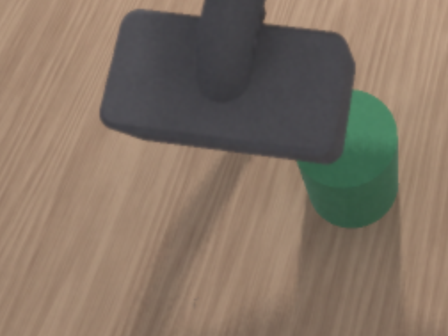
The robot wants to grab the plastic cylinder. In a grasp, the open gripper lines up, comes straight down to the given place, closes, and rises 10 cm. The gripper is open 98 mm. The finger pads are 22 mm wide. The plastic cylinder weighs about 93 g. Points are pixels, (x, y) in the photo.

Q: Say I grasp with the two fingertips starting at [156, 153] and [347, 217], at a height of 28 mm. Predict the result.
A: A finger hits the plastic cylinder on the way in.
